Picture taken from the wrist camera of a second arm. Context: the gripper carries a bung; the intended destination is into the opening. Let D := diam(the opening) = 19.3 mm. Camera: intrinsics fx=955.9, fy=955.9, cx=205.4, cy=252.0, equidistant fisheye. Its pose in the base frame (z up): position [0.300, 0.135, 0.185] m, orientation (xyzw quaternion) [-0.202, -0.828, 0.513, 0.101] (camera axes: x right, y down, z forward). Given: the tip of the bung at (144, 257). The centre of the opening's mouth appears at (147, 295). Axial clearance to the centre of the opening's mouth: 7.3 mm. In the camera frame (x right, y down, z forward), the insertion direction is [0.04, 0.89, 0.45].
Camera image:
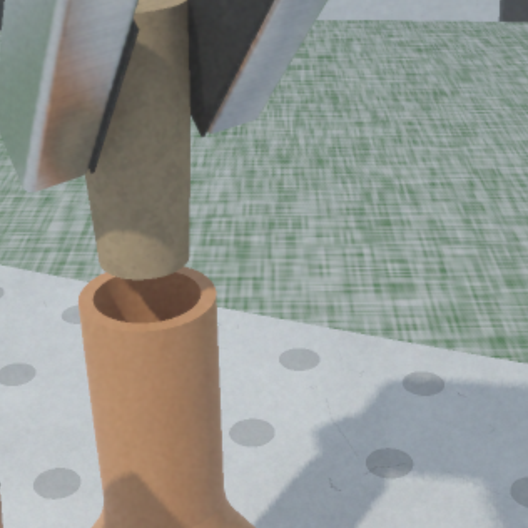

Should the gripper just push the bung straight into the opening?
Yes. It's lined up and straight, so slide it straight in.
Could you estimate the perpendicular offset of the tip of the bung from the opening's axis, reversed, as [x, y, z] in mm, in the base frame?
[0.1, 0.2, 0.0]
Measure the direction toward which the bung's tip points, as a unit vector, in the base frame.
[0.00, 0.00, -1.00]
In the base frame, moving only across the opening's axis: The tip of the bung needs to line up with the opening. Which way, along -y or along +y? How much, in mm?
+y, 0.2 mm
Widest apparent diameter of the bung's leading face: 90 px
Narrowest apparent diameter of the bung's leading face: 41 px
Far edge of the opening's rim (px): (145, 269)
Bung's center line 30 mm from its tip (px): (132, 92)
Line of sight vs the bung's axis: 63.0°
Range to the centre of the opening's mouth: 17.0 cm
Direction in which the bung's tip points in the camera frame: [0.04, 0.89, 0.45]
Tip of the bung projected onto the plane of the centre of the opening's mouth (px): (147, 294)
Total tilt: 0.0°
